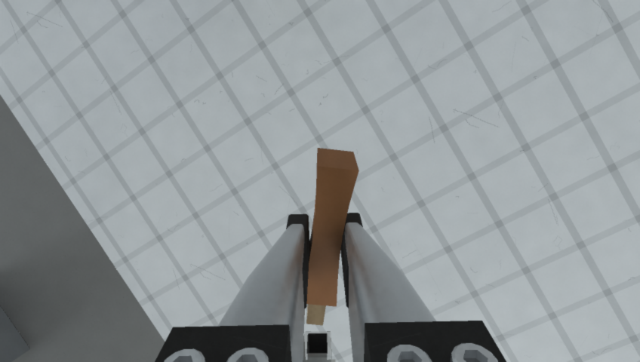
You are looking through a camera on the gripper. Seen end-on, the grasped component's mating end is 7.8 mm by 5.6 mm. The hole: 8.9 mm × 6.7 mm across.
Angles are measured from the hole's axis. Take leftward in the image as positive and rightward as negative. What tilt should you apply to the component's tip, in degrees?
-8°
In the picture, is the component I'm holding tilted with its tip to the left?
Yes
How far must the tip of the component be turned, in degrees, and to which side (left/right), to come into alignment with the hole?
8 degrees, right
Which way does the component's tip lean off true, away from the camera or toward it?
Away
